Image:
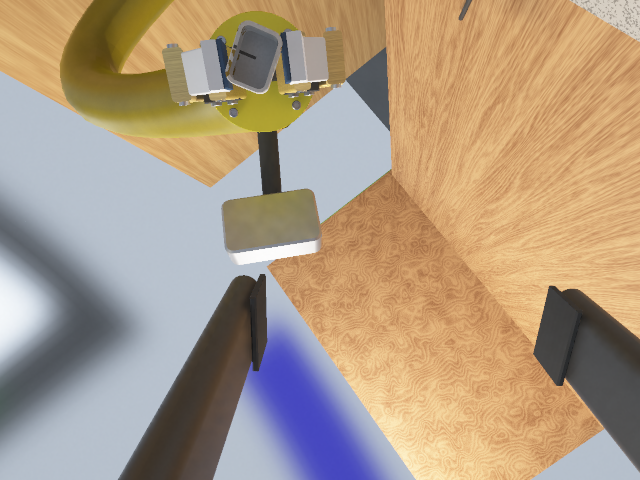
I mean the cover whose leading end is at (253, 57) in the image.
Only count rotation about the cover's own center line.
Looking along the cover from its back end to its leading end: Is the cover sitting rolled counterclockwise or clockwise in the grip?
counterclockwise
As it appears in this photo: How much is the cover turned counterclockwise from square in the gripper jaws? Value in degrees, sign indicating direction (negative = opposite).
-27
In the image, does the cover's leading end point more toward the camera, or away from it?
toward
